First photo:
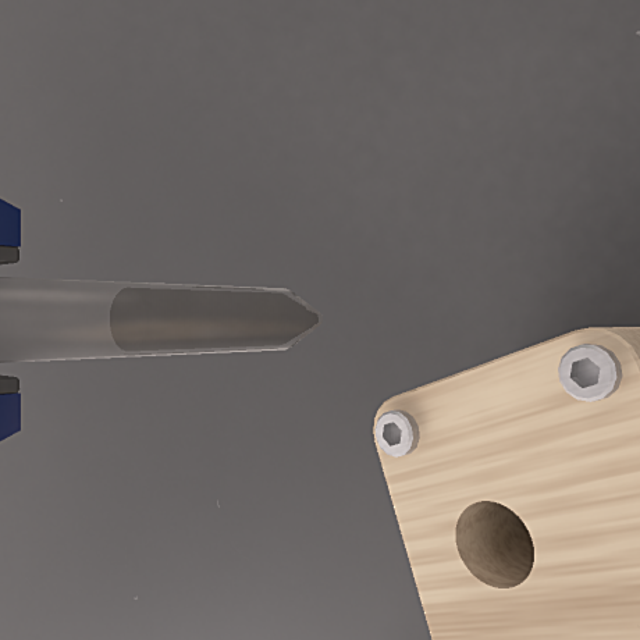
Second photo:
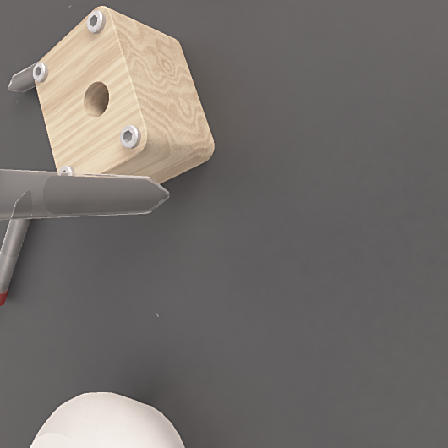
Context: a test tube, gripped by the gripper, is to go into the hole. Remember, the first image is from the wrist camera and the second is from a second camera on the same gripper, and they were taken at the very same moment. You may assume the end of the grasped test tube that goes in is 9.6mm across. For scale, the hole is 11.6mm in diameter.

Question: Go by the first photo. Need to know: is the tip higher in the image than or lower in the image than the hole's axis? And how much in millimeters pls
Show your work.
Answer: Tip at [317, 319], hole at [493, 544]
Gap along the axis ≈ 2.9 mm
Pushed straight in, it lands at [328, 319]
Its miss has a component of 244.8 px up in the image
Scale that way ≈ 6.73 px/mm
Offset = 244.8 / 6.73 = 36.4 mm
Answer: higher, 36.4 mm
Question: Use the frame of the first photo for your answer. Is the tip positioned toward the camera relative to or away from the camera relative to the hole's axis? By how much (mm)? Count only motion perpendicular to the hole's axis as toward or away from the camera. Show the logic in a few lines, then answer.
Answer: The first photo: tip at [317, 319], hole at [493, 544]
The second photo: tip at [166, 195], hole at [96, 99]
Let g be the gap along the axis, d the offset away from the first photo's camera, and s the offset downward in the first photo
s ≈ -36.3 mm
In the first photo it looks 9.7 mm out along the axis: 0.55 g + 0.79 d + 0.26 s = 9.7
In the second photo it looks -23.7 mm out along the axis: 0.72 g - 0.6 d + 0.35 s = -23.7
Solving: g = 3.1 mm, d = 22.1 mm
Answer: away, 22.1 mm
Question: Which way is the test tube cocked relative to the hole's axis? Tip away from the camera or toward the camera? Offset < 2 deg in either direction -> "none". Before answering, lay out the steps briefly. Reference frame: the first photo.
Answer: Tip at [317, 319]
50 mm back along its center line: [37, 319]
If it were straight, that would be at [28, 318]
The difference has a component of 9.1 px toward the camera
At about 4.14 px/mm, that's 9.1 / 4.14 = 2.2 mm
Its back end leans asin(2.2 / 50) = 3° that way, so its tip points away from the camera
Answer: away
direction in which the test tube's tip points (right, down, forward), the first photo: [0.73, 0.00, 0.69]
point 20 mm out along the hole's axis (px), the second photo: [46, 88]
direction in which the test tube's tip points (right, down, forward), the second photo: [0.70, 0.00, 0.71]
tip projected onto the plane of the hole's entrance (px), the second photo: [172, 195]
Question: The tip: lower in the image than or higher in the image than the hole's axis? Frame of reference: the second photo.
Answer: lower
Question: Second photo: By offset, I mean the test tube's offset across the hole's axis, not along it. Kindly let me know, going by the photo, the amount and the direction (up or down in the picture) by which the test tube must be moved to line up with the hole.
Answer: Up, 24.8 mm
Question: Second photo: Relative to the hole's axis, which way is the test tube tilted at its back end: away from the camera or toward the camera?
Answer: away
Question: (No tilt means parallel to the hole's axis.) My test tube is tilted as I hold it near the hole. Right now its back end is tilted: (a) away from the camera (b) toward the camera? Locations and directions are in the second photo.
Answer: a
